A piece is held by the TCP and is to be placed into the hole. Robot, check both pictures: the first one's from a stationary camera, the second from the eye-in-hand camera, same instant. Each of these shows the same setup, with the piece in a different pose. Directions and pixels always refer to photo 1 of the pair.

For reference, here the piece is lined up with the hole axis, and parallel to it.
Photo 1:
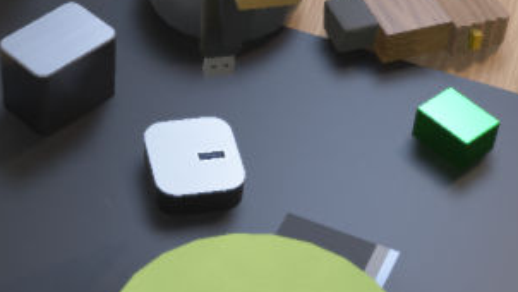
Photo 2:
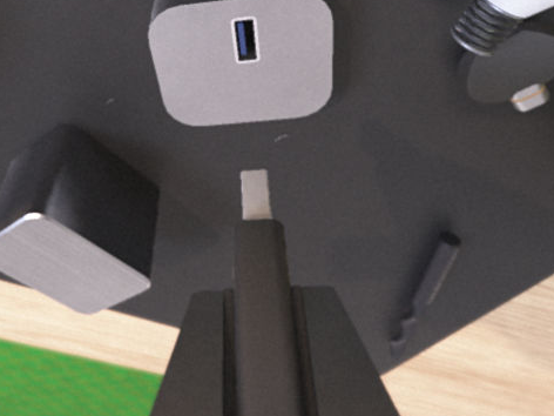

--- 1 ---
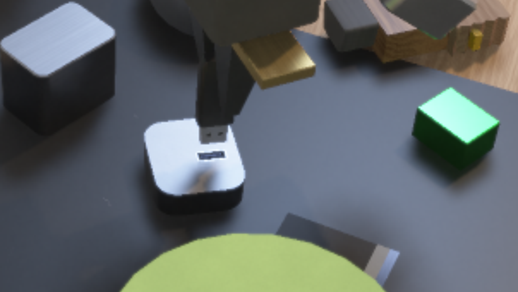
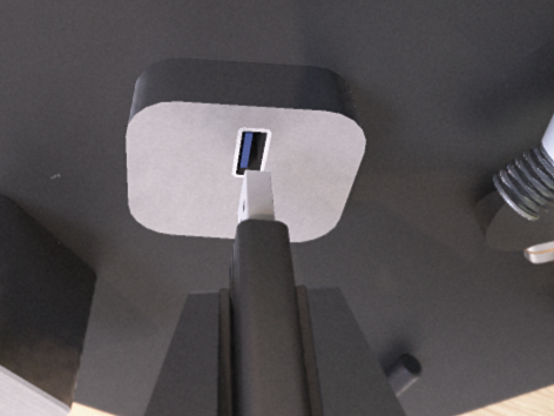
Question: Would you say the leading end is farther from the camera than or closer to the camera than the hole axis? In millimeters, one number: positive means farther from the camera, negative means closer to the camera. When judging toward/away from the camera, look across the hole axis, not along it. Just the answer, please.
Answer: 0.0

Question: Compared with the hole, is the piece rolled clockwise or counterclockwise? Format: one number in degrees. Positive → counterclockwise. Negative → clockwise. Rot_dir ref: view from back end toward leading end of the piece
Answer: 0

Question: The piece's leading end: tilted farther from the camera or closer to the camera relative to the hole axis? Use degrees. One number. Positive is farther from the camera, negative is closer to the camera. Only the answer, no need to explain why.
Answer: 0

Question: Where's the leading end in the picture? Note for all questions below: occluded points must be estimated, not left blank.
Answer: [212, 140]

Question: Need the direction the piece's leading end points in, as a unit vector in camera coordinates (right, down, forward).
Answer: [-0.01, 0.70, 0.71]

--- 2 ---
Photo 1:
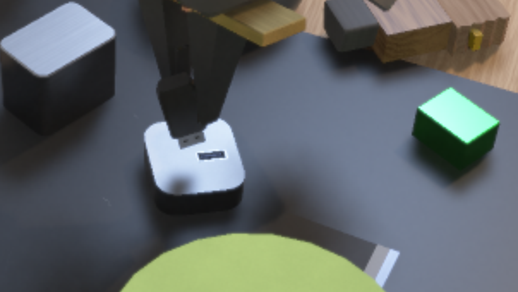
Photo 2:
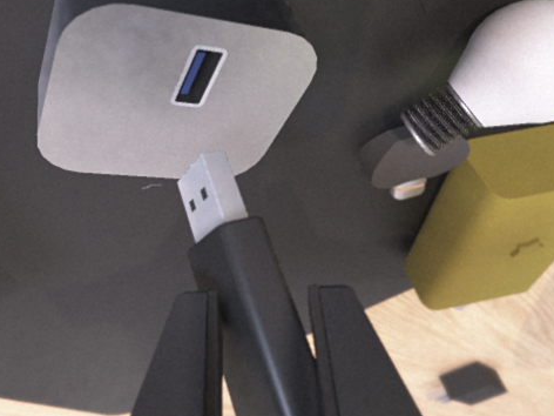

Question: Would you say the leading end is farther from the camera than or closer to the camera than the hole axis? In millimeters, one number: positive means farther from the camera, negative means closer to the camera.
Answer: -3.8

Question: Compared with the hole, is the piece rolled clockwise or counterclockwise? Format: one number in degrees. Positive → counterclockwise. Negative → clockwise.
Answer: +3

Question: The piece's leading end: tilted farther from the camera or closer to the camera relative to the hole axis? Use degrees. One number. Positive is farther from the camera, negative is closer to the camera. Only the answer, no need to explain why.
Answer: +16

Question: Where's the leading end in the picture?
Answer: [192, 141]

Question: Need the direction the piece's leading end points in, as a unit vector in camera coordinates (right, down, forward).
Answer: [0.20, 0.49, 0.85]

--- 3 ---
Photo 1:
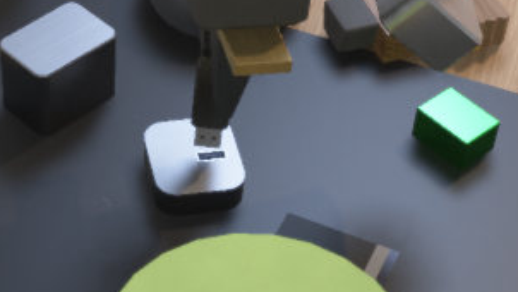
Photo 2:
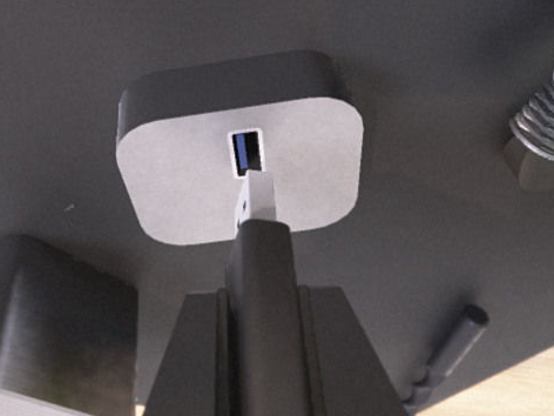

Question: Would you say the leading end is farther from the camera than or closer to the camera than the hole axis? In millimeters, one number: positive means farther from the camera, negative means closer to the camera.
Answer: -0.5

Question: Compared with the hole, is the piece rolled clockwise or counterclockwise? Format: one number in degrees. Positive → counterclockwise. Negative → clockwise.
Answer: -17

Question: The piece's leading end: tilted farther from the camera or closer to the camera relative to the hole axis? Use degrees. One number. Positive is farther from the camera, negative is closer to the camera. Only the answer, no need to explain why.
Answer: -5

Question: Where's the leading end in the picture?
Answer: [207, 144]

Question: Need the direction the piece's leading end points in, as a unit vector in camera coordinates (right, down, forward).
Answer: [-0.05, 0.76, 0.64]

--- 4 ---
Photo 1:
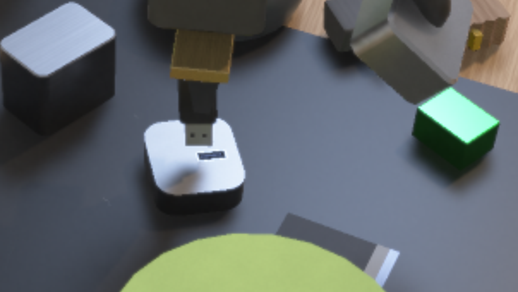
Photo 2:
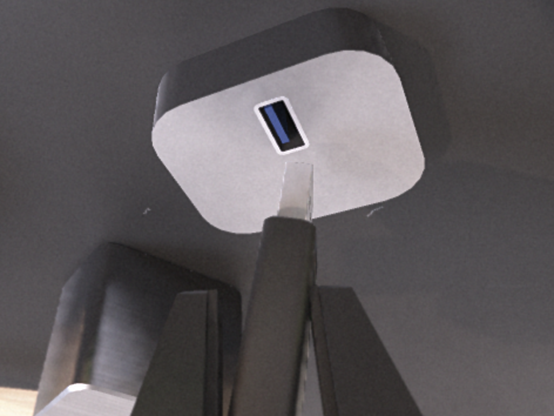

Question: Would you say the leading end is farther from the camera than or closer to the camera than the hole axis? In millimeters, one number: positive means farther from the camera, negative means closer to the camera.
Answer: -1.9

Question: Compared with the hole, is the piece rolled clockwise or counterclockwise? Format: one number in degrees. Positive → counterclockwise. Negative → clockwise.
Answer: -17

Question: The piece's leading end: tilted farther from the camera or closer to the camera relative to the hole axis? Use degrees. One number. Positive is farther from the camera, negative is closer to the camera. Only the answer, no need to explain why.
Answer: -14

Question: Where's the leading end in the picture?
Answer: [199, 143]

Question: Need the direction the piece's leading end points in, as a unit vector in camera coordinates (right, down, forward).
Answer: [0.06, 0.85, 0.52]

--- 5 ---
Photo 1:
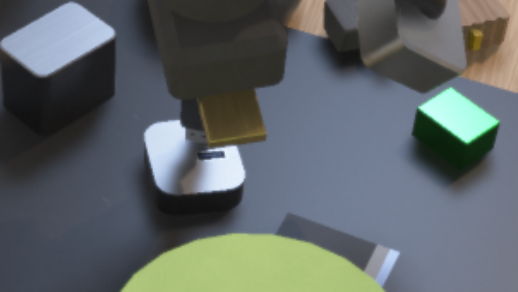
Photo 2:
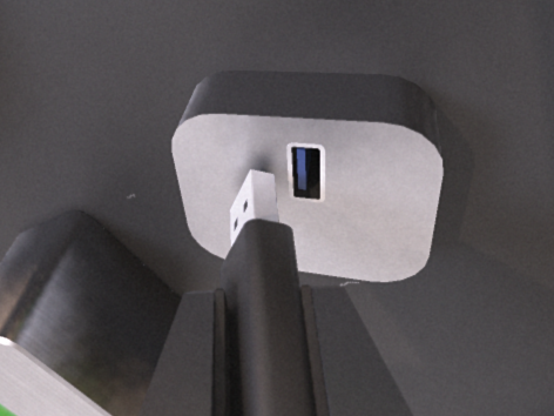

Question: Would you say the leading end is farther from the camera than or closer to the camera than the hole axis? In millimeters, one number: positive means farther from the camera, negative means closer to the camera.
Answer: +8.4

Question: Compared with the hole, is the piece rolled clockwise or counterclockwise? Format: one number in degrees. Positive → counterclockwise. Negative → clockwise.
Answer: -24

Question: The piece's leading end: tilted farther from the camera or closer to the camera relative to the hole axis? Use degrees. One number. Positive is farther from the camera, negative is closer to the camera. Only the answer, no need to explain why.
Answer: +14

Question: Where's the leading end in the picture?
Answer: [199, 138]

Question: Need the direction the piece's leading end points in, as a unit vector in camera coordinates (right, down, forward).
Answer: [0.03, 0.52, 0.85]
